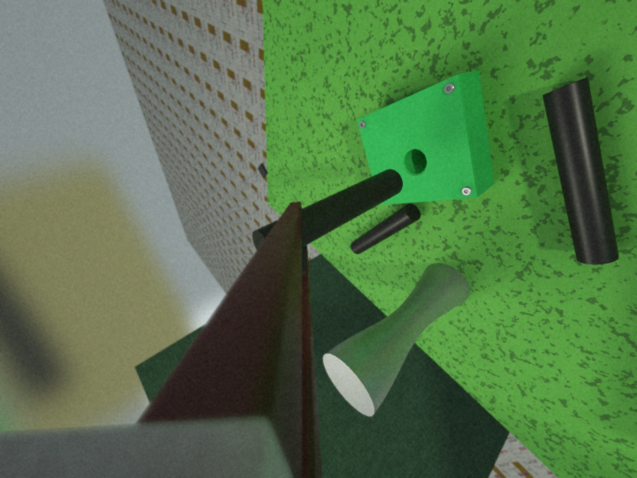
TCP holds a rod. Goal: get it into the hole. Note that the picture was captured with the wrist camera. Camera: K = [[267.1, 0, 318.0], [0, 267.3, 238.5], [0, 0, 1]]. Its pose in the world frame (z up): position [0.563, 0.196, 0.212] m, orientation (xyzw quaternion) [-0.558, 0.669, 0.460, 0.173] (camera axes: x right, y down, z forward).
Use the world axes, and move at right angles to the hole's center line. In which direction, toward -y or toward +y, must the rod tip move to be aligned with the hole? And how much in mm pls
+y, 6 mm
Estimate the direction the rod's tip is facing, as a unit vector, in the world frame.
[-0.01, 0.01, -1.00]
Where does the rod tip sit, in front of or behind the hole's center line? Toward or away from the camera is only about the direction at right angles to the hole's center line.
In front
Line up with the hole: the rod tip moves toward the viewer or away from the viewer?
Away
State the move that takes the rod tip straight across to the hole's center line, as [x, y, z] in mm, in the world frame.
[4.1, 6.1, 0.0]
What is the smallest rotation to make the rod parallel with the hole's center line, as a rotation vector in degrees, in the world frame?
[-1, 0, 0]
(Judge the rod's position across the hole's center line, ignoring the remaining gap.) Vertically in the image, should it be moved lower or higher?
Higher
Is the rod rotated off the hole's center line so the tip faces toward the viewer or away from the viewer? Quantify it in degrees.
Away, 0.7 deg
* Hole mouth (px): (414, 162)
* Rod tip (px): (391, 182)
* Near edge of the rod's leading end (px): (401, 177)
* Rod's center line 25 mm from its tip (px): (367, 194)
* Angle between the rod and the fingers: 48.5 deg
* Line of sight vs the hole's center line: 34.7 deg
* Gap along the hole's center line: 39 mm
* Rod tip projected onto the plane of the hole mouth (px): (422, 166)
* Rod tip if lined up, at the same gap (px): (382, 177)
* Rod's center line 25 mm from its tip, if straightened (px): (366, 194)
